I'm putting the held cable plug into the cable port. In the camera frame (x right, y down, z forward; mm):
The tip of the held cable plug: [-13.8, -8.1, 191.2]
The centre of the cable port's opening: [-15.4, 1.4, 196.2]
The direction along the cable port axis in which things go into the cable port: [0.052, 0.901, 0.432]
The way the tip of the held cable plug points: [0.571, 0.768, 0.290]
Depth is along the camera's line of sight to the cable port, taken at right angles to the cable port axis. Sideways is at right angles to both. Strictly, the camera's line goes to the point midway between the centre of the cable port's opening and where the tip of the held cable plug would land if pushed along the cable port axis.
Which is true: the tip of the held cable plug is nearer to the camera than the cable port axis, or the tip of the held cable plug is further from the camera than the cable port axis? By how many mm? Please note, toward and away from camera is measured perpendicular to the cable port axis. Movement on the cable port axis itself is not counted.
0.6 mm nearer

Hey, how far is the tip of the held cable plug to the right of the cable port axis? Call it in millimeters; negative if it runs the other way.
2.1

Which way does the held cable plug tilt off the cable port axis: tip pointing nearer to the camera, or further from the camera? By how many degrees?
8 deg nearer

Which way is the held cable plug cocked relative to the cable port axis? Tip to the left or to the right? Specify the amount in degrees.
31 deg right
